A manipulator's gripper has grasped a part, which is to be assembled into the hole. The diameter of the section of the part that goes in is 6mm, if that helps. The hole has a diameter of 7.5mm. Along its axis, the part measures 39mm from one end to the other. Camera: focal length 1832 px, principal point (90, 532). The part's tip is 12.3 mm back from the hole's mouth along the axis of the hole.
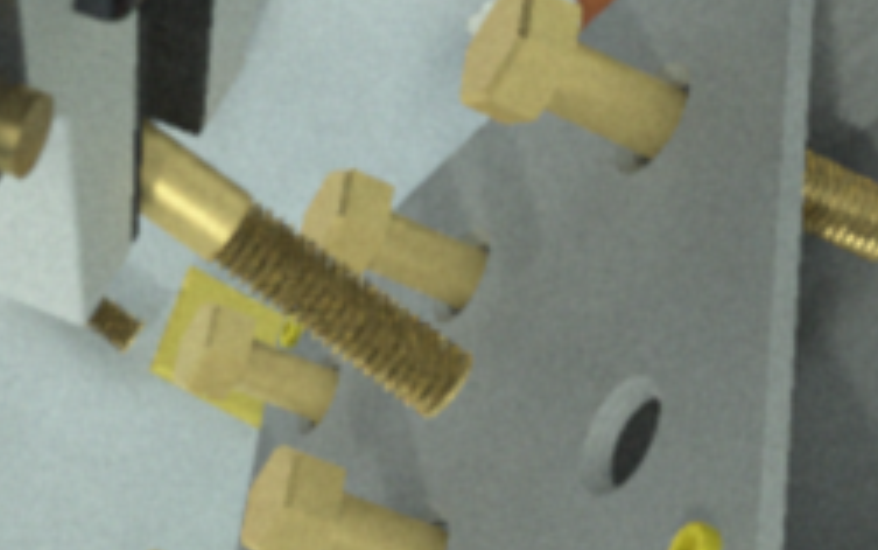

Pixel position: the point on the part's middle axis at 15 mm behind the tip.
(287, 270)
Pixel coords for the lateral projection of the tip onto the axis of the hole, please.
(476, 376)
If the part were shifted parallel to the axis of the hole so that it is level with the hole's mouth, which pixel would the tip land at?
(588, 444)
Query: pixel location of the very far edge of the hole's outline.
(597, 426)
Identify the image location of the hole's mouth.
(619, 435)
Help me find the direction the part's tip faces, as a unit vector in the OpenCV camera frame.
[0.82, 0.55, 0.16]
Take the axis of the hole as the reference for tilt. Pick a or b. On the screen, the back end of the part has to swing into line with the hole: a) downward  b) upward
a
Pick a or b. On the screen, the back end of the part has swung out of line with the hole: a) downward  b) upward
b
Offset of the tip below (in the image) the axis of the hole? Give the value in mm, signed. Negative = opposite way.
1.5
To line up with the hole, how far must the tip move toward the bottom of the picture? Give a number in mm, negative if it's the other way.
-1.5
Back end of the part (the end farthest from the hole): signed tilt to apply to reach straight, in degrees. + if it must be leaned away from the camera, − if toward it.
-7.7°
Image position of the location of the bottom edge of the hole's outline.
(598, 481)
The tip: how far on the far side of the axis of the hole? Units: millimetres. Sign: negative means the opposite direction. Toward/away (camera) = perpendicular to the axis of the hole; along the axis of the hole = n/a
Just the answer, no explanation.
3.7
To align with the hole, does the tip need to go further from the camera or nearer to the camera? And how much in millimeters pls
nearer, 3.7 mm
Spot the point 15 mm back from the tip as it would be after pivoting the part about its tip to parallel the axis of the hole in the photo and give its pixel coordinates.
(271, 313)
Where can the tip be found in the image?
(449, 387)
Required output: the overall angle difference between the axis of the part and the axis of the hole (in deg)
14.9°
